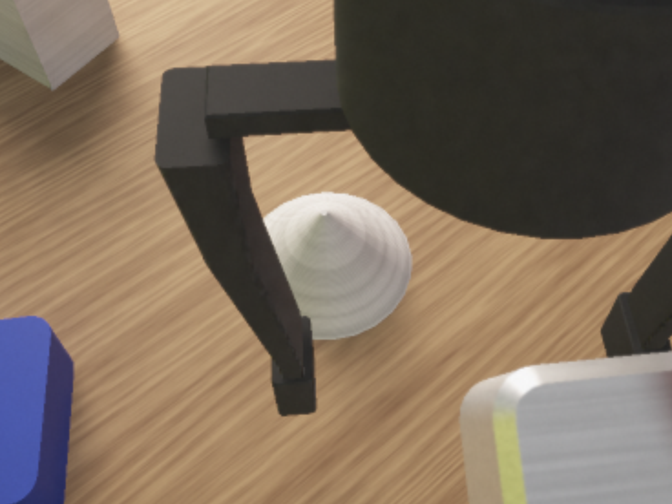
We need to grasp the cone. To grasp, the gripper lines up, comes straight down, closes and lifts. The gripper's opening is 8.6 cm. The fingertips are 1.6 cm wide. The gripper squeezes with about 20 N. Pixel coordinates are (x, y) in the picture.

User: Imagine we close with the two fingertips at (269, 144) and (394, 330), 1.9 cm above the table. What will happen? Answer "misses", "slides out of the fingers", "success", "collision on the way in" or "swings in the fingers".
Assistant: slides out of the fingers
